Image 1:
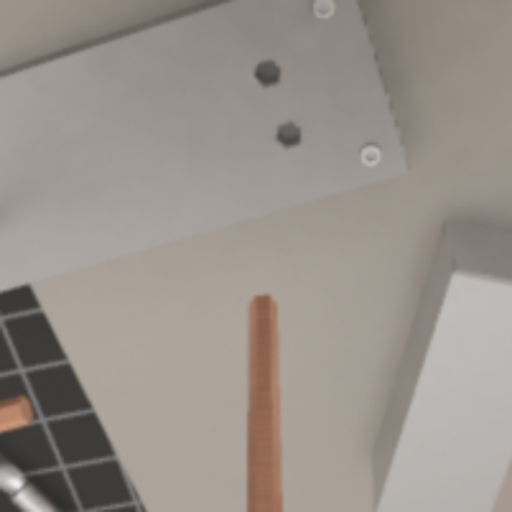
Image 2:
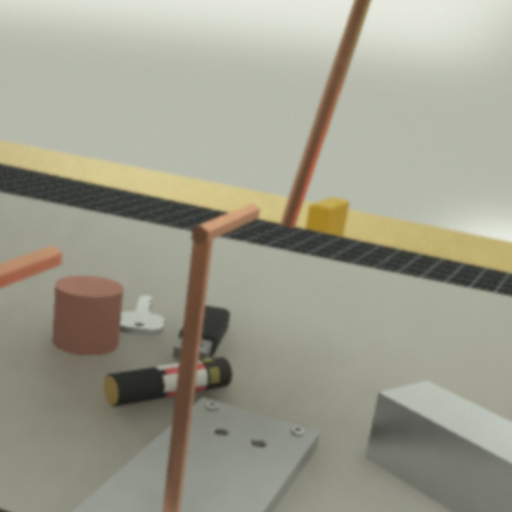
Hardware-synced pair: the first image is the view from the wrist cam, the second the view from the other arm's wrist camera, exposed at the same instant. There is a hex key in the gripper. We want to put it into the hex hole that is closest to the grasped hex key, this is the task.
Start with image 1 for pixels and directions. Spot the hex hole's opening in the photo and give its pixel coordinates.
[288, 135]

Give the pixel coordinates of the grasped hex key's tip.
[263, 303]

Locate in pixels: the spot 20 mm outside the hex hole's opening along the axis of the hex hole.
[284, 180]

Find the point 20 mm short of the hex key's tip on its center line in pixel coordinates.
[263, 407]

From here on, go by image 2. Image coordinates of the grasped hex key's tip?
[287, 225]

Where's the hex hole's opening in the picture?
[258, 443]

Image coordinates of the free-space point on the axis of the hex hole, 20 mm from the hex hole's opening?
[268, 379]

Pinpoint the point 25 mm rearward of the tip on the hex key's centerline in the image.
[319, 129]

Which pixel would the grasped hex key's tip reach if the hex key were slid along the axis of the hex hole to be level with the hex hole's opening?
[253, 443]

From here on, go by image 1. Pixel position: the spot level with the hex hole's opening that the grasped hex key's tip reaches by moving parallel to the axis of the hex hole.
[282, 130]

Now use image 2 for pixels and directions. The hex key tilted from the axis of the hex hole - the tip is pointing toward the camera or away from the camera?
Away

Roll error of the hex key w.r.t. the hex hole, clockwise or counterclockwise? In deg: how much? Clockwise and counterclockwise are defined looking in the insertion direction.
Can't tell exactly from this view: somewhere between 29 degrees clockwise and 1 degree clockwise. I'd look again from closer, or from another side.

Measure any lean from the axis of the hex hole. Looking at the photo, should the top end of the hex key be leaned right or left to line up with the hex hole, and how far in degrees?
Left, 9°

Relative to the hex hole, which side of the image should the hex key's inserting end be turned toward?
Right
